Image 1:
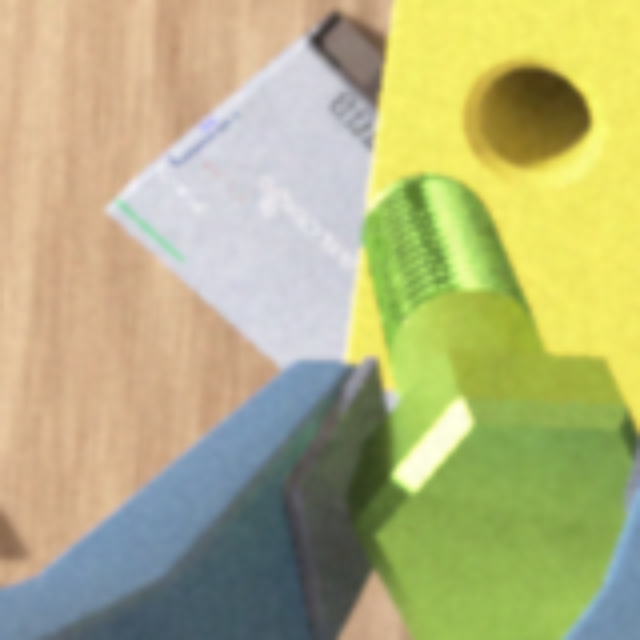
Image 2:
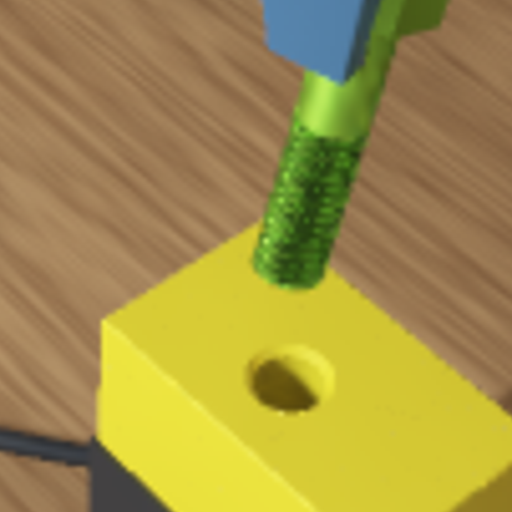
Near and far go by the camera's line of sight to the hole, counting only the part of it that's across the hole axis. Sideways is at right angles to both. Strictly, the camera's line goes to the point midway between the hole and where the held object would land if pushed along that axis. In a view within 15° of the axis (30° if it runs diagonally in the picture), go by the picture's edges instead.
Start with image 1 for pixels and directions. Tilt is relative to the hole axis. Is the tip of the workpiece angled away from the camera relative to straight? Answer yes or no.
yes

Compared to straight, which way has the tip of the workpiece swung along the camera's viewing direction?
Away from the camera

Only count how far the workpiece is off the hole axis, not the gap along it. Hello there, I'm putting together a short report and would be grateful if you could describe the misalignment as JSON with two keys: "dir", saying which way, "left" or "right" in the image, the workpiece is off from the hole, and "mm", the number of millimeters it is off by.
{"dir": "left", "mm": 4.8}

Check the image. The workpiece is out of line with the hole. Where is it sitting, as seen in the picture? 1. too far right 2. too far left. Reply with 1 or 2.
2

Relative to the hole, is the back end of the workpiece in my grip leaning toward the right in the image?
Yes
